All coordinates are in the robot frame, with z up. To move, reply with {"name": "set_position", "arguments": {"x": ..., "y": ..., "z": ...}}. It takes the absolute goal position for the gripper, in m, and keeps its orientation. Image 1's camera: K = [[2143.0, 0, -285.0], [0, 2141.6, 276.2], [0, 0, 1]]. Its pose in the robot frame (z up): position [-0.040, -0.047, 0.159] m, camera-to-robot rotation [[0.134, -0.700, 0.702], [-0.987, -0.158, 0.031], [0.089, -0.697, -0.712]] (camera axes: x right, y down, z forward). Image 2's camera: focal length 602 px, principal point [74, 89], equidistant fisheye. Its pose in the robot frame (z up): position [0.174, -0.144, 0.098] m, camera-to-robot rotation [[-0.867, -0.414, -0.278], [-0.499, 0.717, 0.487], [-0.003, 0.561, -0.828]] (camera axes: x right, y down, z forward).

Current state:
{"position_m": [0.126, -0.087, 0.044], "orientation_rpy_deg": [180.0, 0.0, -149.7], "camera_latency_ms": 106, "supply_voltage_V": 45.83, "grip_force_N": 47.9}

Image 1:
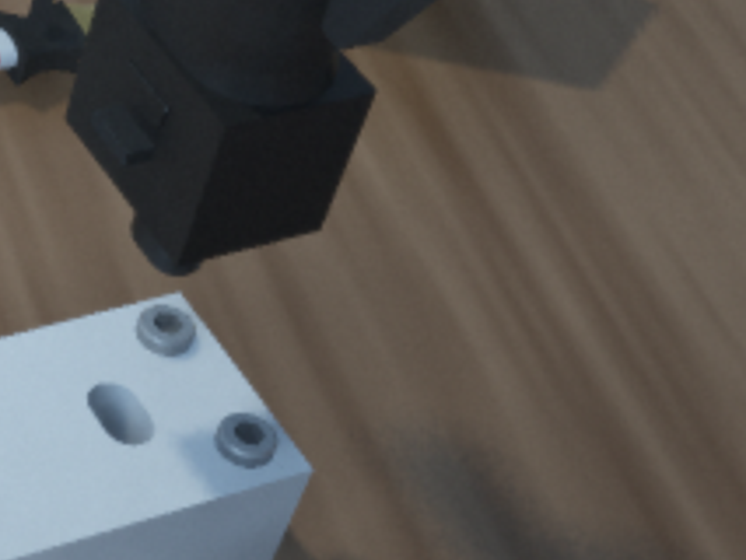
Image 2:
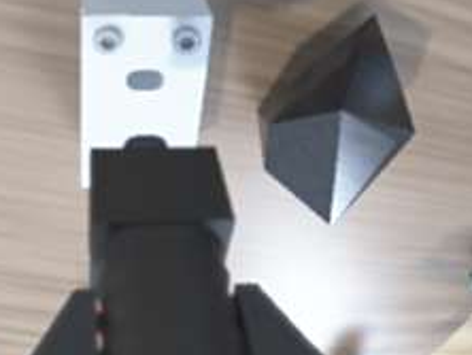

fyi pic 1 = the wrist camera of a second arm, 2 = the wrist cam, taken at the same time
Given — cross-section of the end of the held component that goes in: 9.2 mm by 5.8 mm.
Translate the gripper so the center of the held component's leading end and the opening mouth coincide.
{"name": "set_position", "arguments": {"x": 0.124, "y": -0.088, "z": 0.020}}
